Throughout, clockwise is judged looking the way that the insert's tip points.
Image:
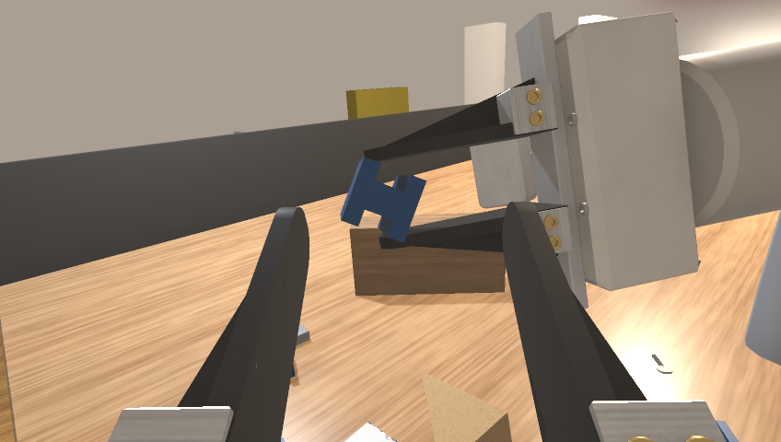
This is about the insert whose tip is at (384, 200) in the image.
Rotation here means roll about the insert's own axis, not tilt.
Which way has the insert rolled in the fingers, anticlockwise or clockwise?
Anticlockwise
